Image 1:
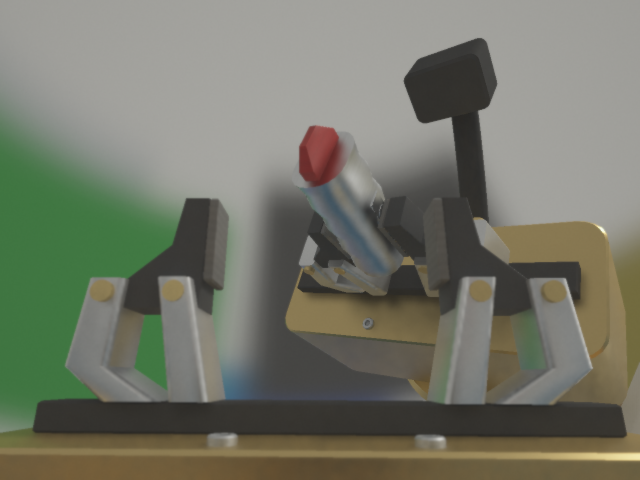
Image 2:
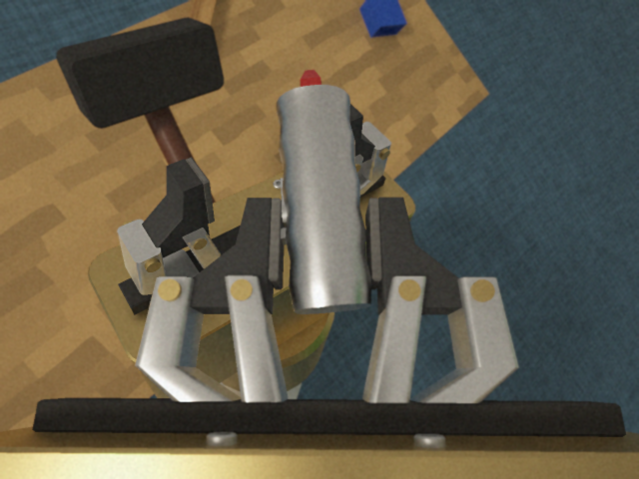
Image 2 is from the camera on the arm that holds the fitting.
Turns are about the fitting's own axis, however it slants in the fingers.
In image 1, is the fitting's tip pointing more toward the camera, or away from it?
Toward
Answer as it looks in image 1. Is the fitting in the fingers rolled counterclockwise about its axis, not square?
No
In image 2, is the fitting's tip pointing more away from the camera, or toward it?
Away
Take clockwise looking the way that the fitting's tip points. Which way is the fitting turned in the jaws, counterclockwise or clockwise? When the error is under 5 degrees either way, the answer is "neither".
neither
